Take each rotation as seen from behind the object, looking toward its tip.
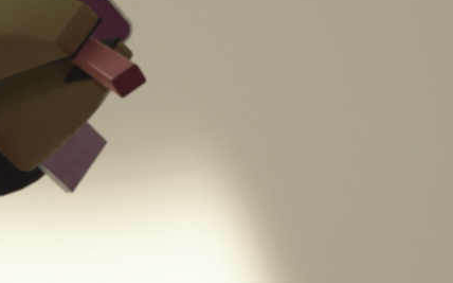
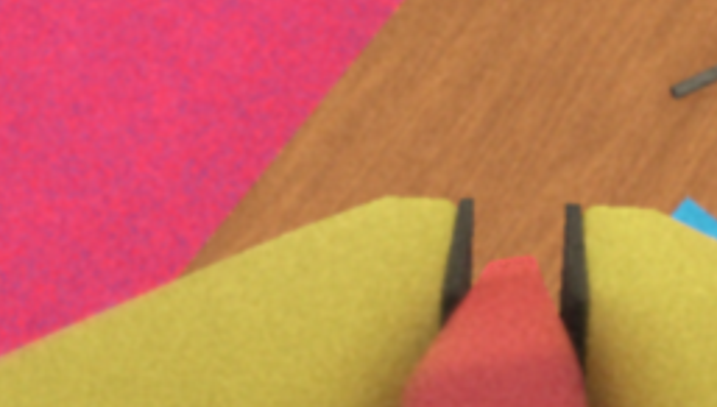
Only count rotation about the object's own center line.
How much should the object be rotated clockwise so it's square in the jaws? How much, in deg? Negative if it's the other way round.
11.6
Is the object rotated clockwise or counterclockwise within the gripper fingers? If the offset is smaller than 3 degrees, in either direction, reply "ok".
counterclockwise
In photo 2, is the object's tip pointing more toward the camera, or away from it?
away
